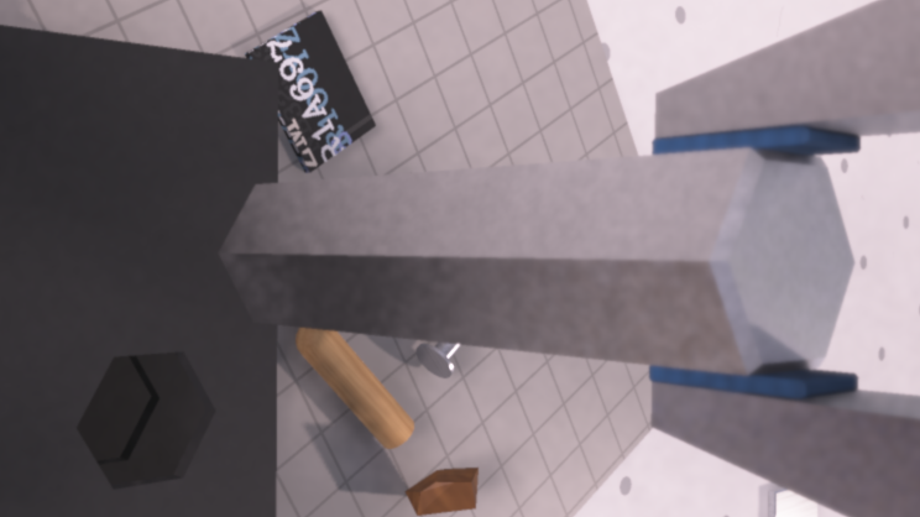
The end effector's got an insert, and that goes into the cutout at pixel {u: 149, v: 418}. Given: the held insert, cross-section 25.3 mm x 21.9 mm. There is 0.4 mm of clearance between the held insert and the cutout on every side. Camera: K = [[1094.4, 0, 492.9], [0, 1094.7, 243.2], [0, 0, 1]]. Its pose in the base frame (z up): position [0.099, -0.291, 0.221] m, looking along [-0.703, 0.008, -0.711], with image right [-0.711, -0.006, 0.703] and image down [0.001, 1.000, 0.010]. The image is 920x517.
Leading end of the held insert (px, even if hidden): x=284, y=253
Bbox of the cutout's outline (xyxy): [80, 352, 212, 488]
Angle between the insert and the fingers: 0 degrees
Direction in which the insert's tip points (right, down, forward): [-0.67, 0.00, 0.74]
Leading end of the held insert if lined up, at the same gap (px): x=233, y=440
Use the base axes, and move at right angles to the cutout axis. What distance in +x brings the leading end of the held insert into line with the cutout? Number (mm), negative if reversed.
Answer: 9.5
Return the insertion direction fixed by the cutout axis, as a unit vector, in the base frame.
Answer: [0.00, 0.00, -1.00]
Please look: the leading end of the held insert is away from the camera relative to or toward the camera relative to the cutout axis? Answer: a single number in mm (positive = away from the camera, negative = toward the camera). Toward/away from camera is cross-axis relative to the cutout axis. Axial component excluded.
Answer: 3.9
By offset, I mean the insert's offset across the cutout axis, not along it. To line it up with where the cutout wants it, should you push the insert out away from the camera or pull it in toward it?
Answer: Pull in
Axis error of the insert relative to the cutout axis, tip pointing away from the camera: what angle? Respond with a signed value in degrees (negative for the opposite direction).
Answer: 2
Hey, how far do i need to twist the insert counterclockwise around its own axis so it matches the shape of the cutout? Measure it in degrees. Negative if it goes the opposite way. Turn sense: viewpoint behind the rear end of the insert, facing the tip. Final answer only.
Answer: 1
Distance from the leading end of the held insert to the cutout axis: 30.9 mm
